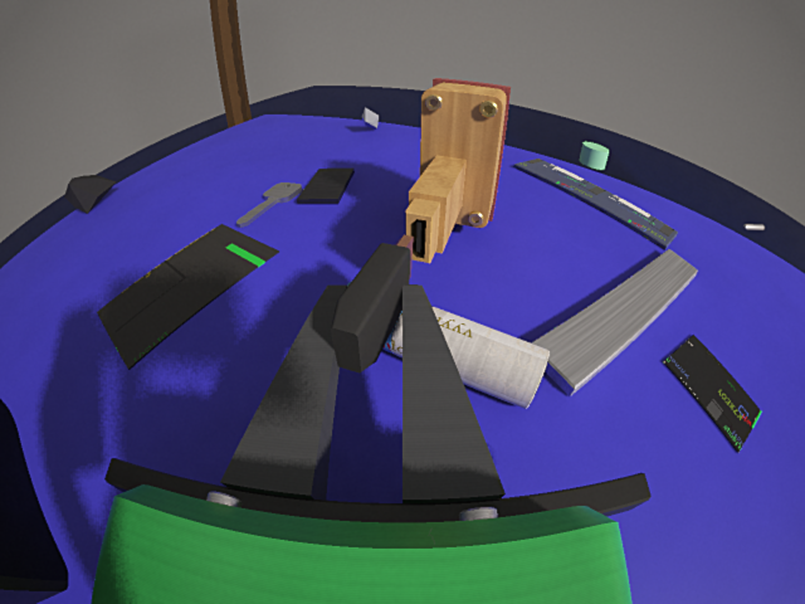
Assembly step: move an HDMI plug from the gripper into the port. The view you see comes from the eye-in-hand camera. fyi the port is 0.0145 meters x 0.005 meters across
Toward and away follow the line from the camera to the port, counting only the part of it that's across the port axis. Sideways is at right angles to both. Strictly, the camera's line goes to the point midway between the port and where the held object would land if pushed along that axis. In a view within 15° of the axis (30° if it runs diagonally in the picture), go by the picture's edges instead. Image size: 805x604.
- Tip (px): (405, 255)
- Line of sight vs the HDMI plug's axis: 36°
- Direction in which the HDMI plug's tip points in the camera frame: [0.31, -0.60, 0.74]
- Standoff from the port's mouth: 9.7 mm
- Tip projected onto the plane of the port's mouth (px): (414, 238)

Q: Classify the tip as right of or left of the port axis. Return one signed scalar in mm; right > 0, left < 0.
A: -1.0

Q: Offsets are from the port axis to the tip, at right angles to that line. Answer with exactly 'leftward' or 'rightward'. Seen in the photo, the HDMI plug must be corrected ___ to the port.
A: rightward

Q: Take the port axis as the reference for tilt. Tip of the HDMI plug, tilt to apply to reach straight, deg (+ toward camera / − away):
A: 4°

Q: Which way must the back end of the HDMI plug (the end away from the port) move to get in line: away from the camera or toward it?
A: Away from the camera

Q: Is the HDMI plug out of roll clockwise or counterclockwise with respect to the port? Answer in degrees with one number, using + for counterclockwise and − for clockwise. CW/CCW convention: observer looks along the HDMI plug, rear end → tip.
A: 0
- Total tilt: 4°
